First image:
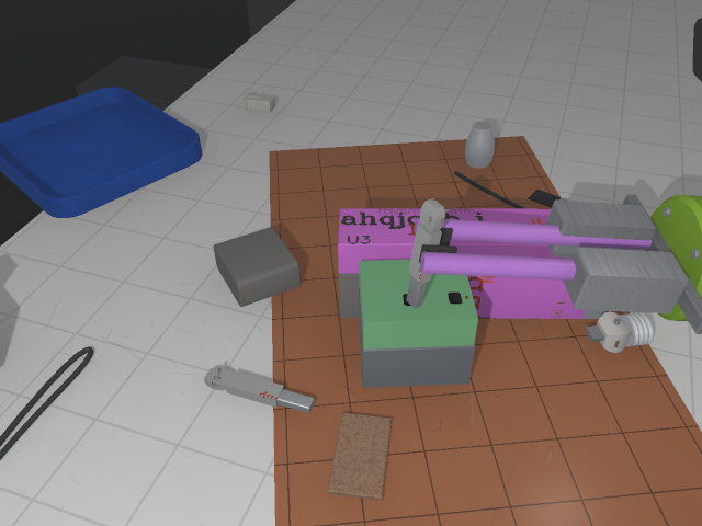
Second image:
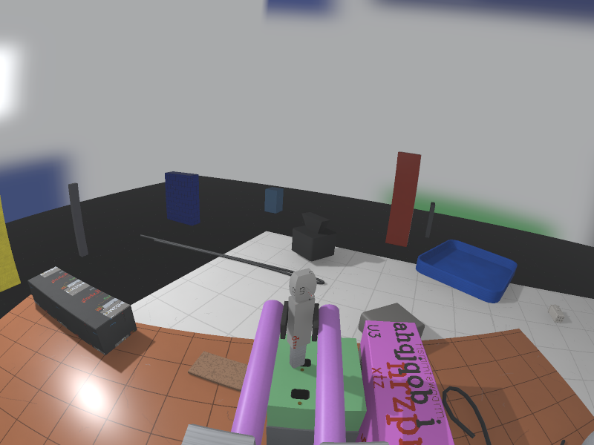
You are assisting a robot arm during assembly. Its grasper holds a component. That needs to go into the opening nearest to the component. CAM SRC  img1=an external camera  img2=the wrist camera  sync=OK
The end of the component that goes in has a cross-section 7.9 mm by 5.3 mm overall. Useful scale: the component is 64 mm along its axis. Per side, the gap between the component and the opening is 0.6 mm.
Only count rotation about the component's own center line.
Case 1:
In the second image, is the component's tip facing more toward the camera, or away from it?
away
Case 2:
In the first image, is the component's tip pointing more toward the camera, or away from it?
away
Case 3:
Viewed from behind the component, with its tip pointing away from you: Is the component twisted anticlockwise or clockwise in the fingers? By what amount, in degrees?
anticlockwise, 32°
